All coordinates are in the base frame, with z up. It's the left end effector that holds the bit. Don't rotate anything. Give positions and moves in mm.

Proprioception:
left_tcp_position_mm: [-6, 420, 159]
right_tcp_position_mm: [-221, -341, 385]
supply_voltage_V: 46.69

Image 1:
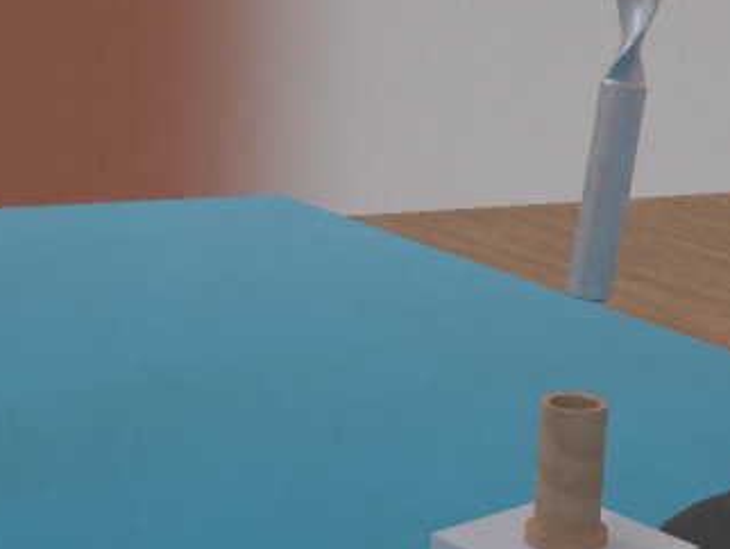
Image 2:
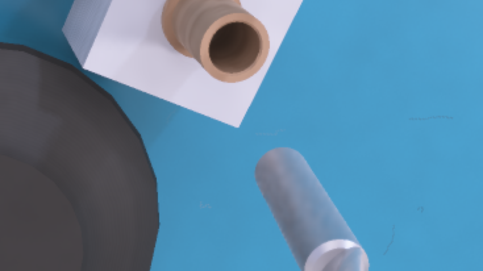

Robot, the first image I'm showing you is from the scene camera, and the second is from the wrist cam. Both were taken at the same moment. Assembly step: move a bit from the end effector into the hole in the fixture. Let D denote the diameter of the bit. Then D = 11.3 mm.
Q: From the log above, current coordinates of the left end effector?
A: [-6, 420, 159]
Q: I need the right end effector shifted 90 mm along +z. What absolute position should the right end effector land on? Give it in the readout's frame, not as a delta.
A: [-221, -341, 475]
